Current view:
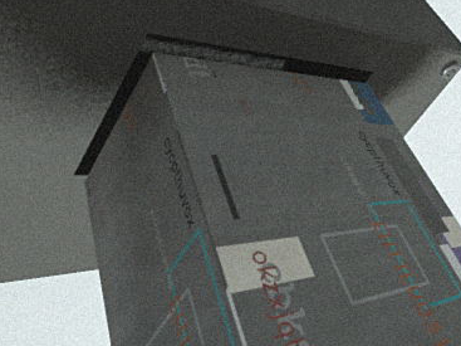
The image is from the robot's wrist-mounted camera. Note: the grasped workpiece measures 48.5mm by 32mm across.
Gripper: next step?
Move the grasped workpiece 1.1 mm nearer to the camera. Then slide it straight in.
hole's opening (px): x=240, y=117
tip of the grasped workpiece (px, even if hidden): x=241, y=126
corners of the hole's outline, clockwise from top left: x=147, y=32, x=373, y=71, x=298, y=171, x=73, y=175
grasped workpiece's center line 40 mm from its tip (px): x=318, y=310
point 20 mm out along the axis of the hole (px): x=273, y=197
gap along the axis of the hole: 1.3 mm
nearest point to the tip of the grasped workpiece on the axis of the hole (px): x=242, y=122
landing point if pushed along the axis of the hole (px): x=239, y=121
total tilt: 0°
